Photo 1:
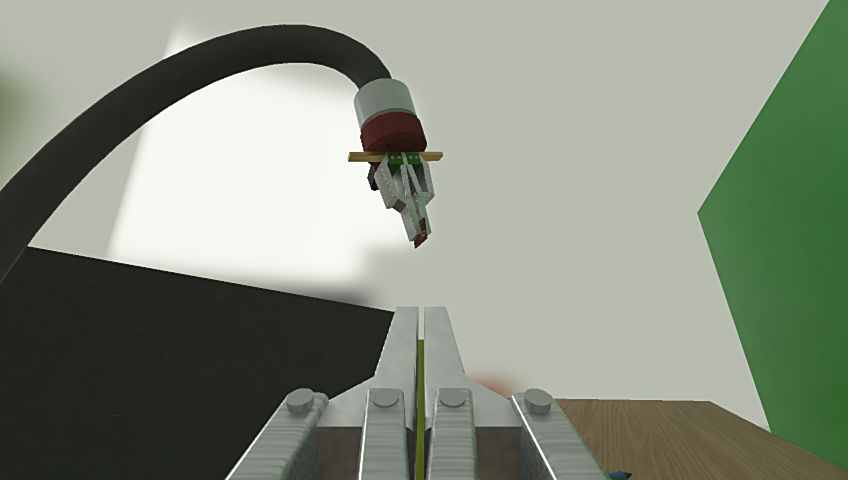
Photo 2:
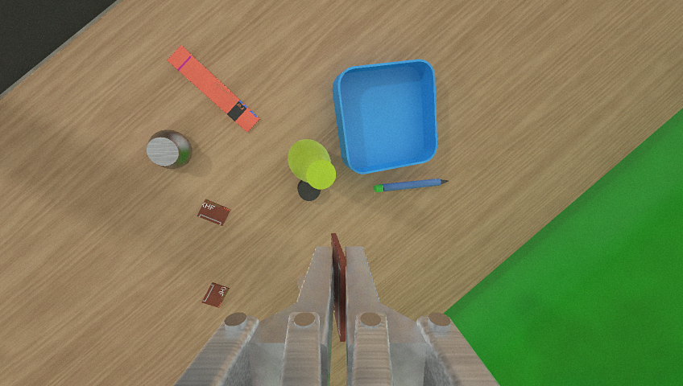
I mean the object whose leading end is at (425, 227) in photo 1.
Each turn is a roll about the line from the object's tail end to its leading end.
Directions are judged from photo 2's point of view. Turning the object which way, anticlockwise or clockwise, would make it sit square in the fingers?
Clockwise
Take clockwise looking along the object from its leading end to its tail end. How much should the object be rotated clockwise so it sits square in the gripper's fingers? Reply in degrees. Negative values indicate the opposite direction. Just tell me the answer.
-9
